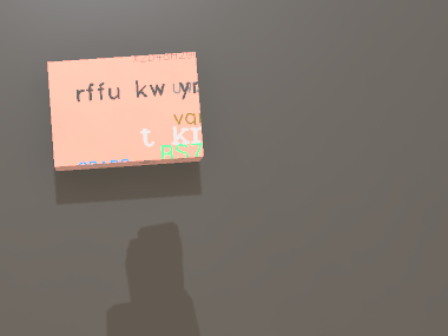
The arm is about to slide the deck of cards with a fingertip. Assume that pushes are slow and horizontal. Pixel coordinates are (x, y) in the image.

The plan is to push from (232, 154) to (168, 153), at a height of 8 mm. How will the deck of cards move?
It slides, and turns clockwise by about 10° (seen from above).

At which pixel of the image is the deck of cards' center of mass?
(124, 112)

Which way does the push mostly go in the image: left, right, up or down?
left
